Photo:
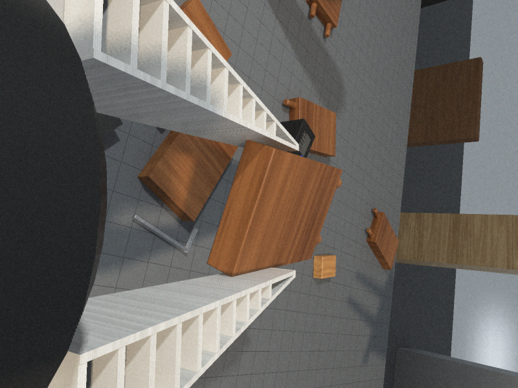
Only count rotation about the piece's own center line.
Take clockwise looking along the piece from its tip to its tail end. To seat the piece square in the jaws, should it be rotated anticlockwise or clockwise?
clockwise
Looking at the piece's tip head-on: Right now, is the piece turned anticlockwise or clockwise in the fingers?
anticlockwise
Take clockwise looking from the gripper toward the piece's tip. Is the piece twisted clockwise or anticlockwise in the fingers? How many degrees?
19.3° clockwise
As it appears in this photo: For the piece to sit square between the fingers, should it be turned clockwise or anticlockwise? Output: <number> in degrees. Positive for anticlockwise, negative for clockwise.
+19.3
